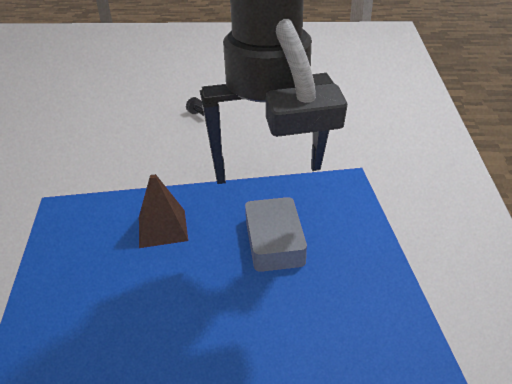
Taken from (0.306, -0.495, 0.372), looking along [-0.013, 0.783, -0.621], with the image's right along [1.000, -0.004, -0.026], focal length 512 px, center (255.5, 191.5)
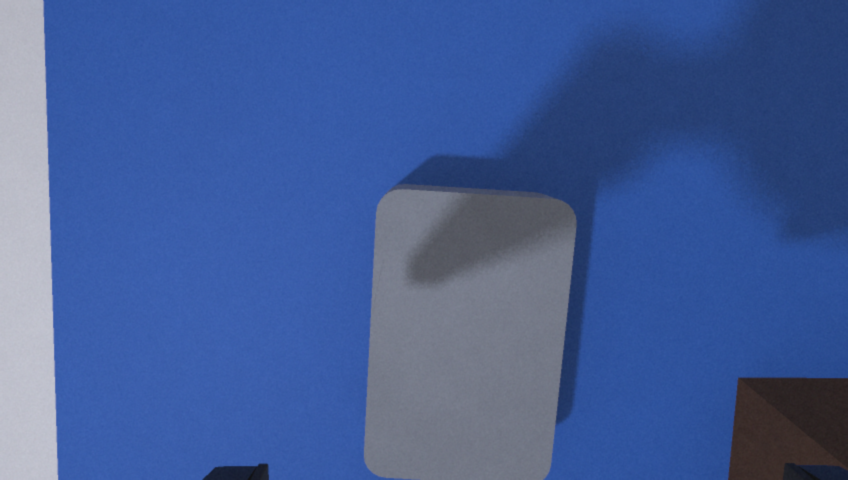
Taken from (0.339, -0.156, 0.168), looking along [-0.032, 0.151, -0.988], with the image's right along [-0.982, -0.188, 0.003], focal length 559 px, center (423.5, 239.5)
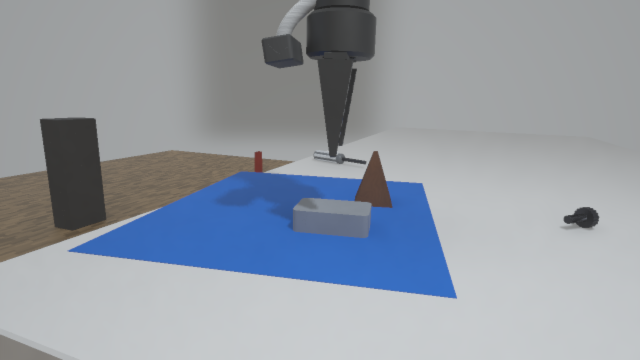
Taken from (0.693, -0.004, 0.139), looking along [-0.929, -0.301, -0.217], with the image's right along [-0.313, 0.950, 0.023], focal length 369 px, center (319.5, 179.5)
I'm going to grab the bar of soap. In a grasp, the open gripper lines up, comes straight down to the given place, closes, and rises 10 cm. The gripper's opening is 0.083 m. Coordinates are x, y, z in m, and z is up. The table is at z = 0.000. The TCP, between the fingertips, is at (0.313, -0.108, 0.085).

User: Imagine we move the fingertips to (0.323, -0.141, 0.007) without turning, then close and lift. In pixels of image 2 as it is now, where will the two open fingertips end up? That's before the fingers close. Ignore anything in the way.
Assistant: (322, 216) and (609, 216)

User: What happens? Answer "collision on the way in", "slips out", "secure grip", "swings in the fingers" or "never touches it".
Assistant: secure grip

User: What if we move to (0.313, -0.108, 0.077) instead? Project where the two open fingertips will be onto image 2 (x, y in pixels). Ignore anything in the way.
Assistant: (280, 456) and (755, 455)
